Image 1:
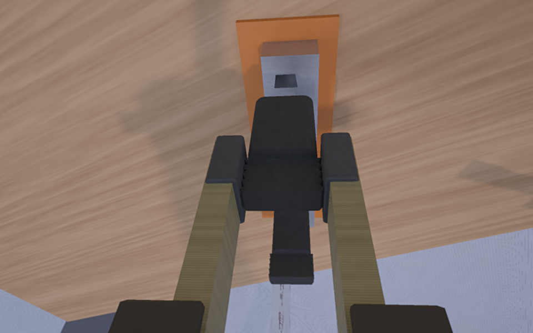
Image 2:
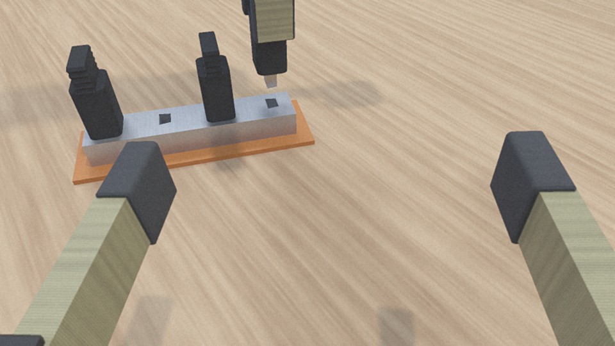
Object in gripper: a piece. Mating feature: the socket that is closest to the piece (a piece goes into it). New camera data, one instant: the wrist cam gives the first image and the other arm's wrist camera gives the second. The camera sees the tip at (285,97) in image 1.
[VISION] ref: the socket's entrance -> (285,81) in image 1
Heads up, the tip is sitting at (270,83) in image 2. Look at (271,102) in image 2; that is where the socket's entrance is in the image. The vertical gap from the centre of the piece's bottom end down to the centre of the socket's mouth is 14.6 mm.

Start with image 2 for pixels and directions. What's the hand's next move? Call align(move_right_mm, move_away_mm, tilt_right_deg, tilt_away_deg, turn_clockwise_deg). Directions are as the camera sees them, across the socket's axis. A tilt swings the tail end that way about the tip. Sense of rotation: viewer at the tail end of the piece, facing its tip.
align(0.0, 0.0, 0, 0, 0)
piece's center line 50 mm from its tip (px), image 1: (282,177)
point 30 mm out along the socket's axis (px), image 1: (284,117)
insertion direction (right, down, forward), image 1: [0.05, -0.68, 0.73]
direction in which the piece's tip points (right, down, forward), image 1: [0.05, -0.68, 0.73]
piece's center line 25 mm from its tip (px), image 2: (268,47)
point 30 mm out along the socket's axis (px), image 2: (269,61)
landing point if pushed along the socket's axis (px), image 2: (271,102)
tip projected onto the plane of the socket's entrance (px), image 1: (285,81)
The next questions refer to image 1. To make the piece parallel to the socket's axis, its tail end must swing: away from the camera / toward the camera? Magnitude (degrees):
0°
